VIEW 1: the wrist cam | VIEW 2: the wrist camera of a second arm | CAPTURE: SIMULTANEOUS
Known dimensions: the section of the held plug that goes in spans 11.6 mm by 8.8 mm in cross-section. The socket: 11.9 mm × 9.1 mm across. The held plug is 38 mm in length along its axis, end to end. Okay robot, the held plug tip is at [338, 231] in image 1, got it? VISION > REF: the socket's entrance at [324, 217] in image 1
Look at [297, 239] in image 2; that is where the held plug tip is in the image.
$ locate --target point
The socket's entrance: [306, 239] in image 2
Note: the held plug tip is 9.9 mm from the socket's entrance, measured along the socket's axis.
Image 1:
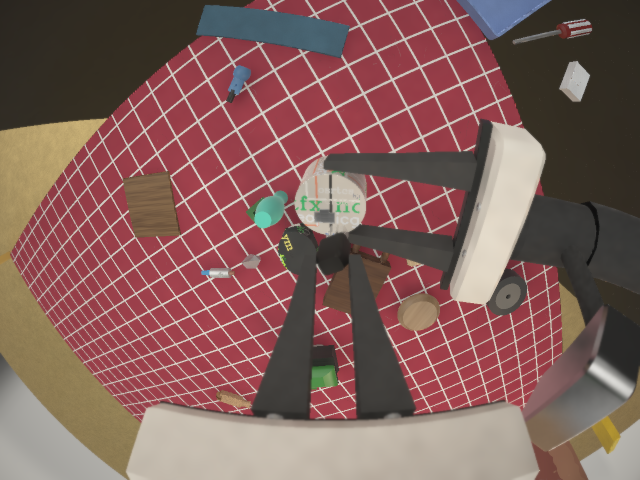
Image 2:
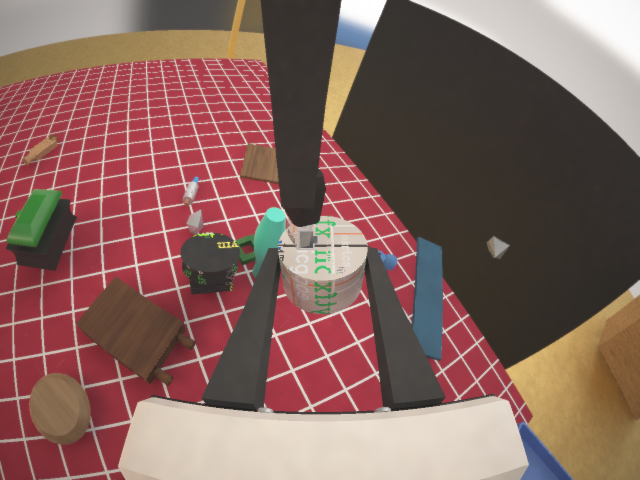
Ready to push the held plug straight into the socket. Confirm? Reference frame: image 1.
Not yet. Swing the held plug's tail end 9° to the far side, pivoting on its tip. Roll it 27° clockwise, as seen from its tail end. Shift the held plug 9.9 mm left and 1.9 mm to the near side. Then push it straight in.
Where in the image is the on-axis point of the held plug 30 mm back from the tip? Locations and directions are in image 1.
[332, 258]
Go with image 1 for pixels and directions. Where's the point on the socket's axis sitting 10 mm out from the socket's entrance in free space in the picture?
[322, 226]
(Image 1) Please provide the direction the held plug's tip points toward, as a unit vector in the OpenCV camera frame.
[0.15, -0.47, 0.87]
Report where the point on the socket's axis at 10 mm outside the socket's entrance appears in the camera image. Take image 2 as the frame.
[305, 225]
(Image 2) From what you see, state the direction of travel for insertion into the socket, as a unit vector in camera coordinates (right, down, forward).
[0.00, 0.73, 0.69]
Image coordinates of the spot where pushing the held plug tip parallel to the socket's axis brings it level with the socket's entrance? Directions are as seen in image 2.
[298, 253]
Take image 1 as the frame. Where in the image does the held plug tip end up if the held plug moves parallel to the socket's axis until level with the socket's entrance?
[339, 222]
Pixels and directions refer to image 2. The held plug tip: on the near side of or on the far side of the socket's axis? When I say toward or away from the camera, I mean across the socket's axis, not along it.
Near side
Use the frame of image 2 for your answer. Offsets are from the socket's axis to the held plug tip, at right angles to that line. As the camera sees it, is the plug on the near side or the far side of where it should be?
the near side
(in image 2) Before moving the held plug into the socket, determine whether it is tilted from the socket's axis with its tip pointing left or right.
Left
